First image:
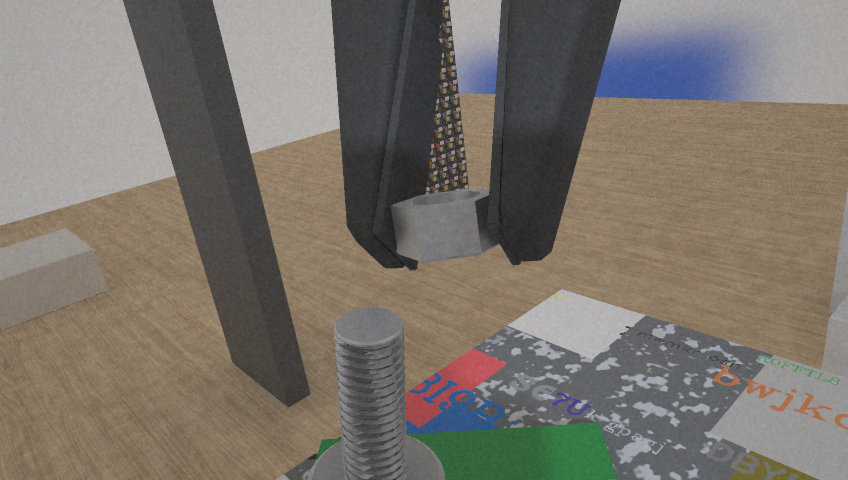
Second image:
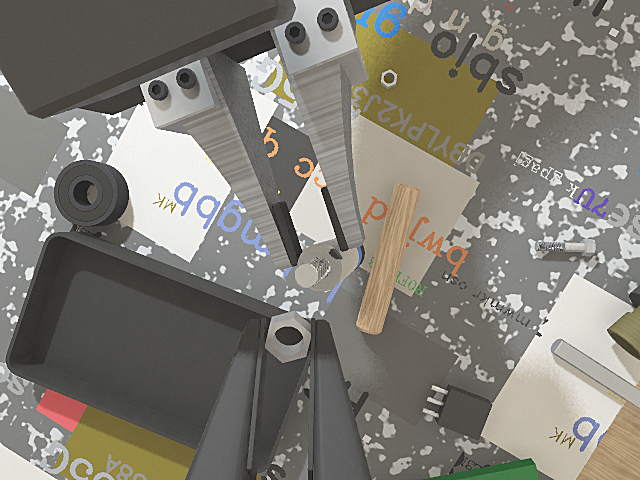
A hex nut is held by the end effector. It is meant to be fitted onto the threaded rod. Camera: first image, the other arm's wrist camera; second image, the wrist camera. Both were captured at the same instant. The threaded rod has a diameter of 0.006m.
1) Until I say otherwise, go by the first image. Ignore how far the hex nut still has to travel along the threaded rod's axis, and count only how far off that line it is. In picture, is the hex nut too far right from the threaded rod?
Yes
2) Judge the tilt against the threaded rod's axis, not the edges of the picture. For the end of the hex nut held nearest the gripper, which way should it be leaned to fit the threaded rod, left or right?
right
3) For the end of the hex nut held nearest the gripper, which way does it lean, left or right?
left
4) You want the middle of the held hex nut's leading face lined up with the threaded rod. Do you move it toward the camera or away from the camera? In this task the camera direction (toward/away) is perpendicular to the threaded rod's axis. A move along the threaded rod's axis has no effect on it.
Toward
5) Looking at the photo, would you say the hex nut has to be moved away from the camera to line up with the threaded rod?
No
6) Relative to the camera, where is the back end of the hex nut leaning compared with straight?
Away from the camera
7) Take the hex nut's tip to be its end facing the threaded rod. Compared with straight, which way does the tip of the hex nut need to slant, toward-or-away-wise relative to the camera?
Away from the camera
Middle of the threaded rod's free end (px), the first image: (368, 323)
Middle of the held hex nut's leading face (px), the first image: (452, 248)
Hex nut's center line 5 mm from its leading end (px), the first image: (445, 198)
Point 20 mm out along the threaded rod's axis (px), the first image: (356, 75)
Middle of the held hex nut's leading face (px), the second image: (289, 331)
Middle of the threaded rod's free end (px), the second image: (306, 275)
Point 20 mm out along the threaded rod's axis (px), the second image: (282, 288)
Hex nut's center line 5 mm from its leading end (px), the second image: (288, 340)
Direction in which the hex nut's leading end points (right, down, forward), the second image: [0.00, -0.21, 0.98]
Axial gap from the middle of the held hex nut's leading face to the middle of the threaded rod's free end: 1.7 mm
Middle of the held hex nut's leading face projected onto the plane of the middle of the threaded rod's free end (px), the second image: (291, 330)
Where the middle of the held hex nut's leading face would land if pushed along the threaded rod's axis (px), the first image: (451, 263)
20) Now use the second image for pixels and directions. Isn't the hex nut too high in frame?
No
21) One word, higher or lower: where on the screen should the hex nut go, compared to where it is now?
higher
